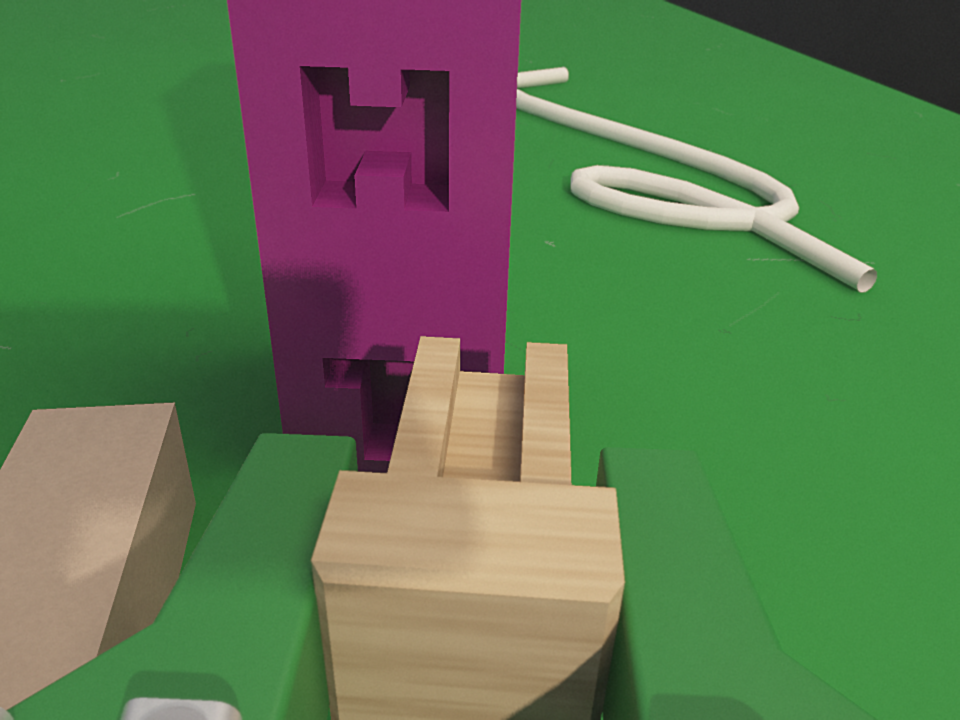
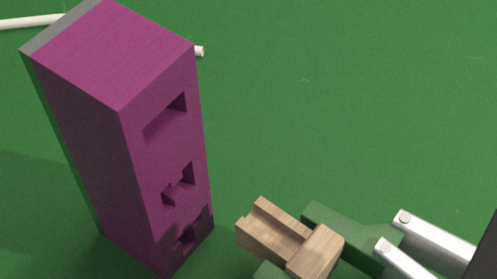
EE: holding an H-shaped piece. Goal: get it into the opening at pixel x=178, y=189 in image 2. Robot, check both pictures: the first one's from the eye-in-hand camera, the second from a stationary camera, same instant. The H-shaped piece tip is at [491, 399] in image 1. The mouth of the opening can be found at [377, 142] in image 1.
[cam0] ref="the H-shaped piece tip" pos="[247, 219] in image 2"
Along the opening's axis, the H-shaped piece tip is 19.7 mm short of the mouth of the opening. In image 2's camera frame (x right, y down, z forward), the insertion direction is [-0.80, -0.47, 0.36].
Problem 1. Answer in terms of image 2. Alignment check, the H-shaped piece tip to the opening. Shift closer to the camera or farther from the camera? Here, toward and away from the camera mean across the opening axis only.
closer
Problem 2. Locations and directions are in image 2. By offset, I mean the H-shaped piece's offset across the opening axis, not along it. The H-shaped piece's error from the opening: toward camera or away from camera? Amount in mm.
Away from camera, 26.1 mm.
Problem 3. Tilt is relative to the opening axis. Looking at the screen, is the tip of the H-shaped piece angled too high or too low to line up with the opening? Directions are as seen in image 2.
Too high
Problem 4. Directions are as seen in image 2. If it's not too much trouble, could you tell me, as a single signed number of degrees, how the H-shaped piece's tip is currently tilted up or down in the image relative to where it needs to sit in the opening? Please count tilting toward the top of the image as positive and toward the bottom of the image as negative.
+2°
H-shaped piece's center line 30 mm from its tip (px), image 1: [469, 616]
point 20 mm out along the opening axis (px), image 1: [349, 208]
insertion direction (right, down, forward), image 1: [0.03, -0.54, 0.84]
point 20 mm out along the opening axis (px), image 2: [223, 218]
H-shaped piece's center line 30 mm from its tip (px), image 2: [312, 264]
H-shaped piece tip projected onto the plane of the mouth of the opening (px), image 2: [208, 193]
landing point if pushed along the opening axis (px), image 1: [494, 312]
